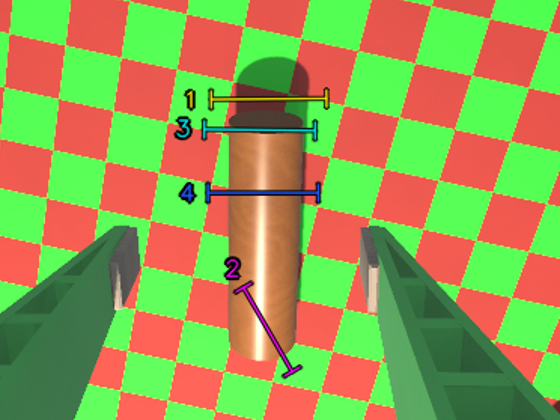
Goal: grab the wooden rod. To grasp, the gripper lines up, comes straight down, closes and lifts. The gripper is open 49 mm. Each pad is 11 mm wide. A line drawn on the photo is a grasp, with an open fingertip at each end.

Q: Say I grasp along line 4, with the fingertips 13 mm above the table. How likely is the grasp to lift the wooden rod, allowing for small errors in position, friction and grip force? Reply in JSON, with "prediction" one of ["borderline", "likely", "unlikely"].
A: {"prediction": "likely"}
